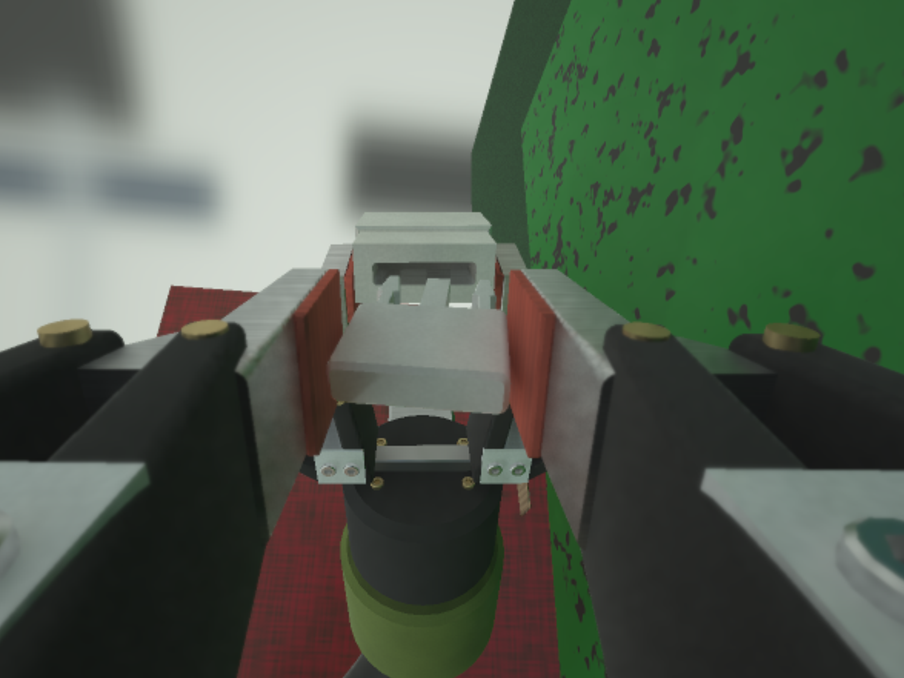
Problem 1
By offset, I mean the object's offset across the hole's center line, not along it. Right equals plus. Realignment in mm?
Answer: -3 mm
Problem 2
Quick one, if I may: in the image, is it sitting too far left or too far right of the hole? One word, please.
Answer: right
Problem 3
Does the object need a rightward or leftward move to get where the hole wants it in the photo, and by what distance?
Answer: Leftward, 3 mm
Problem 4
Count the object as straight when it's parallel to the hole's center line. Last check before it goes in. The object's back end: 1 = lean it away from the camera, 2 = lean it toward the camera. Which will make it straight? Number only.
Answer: 2
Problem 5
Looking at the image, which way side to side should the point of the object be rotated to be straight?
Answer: Left
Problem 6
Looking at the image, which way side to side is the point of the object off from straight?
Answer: Right
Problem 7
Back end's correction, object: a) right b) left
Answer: a
